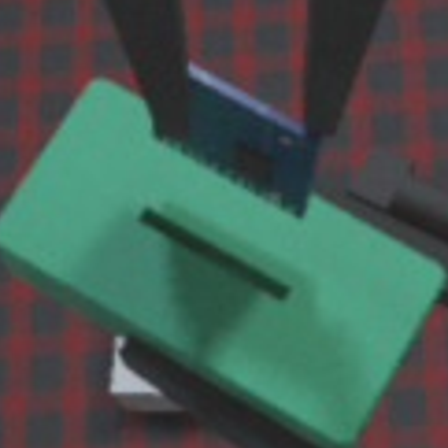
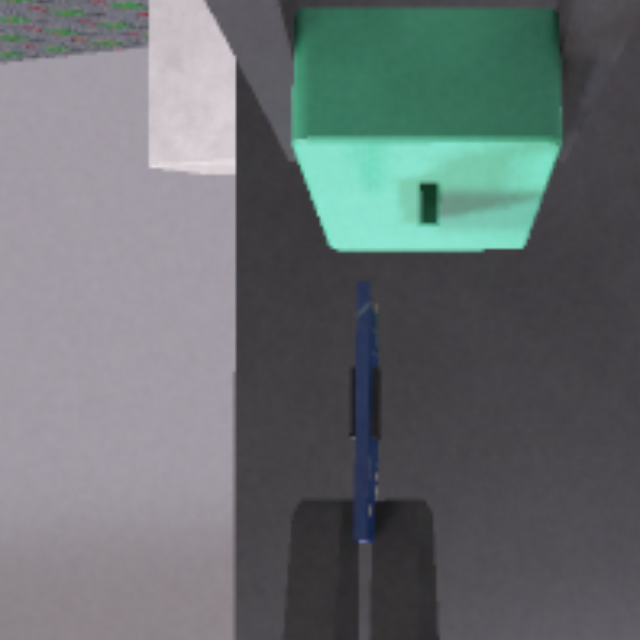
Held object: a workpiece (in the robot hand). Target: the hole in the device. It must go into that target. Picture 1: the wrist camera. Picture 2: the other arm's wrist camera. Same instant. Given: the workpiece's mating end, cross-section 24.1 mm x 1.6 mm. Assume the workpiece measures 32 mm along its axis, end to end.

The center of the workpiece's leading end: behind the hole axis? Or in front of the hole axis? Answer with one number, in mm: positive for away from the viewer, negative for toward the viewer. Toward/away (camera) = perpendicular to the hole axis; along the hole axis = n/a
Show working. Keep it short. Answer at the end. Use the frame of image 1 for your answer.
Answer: Image 1: leading end at [229, 175], hole at [214, 254]
Image 2: leading end at [368, 298], hole at [429, 206]
Let g be the gap along the axis, d the offset away from image 1's camera, and s the offset to the right in image 1
s ≈ 3.0 mm
In image 1 it looks 10.9 mm out along the axis: 0.28 g + 0.96 d - 0.02 s = 10.9
In image 2 it looks 12.4 mm out along the axis: 0.97 g + 0.13 d - 0.19 s = 12.4
Solving: g = 12.3 mm, d = 7.8 mm
Answer: 7.8

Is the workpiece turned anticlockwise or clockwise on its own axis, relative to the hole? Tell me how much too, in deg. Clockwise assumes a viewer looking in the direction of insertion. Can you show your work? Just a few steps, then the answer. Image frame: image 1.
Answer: Across its leading end, its midline runs from [156, 134] to [304, 216]
Matched to the hole, that would run from [156, 133] to [304, 217]
So it's rolled about 1° anticlockwise
Answer: 1 degree anticlockwise

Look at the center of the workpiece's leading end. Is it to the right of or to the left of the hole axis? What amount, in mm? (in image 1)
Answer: 3.0 mm right

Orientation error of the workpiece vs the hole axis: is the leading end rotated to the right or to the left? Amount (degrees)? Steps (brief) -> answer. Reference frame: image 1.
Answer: Leading end at [229, 175]
30 mm back along its center line: [232, 97]
If it were straight, that would be at [226, 93]
The difference has a component of 5.7 px to the right
At about 8.24 px/mm, that's 5.7 / 8.24 = 0.7 mm
Its tail end leans asin(0.7 / 30) = 1° that way, so its leading end points to the left
Answer: 1 degree left

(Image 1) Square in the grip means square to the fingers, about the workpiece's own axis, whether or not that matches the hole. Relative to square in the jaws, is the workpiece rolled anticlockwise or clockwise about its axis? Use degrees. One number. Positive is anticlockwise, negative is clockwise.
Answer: -30
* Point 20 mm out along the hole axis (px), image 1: [210, 212]
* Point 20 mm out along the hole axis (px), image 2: [429, 354]
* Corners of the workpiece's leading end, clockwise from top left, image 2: [356, 280], [369, 280], [378, 314], [367, 314]
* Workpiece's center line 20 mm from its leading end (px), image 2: [367, 450]
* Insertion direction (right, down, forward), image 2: [0.00, -0.97, 0.24]
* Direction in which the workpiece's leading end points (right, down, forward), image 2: [0.00, -0.96, 0.27]
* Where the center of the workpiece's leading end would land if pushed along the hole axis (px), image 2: [369, 209]
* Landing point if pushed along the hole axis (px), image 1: [230, 202]

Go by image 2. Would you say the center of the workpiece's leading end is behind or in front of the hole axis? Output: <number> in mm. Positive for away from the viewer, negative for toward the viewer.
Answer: 2.2

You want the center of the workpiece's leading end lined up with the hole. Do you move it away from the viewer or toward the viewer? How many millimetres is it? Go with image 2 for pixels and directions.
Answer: 2.2 mm toward
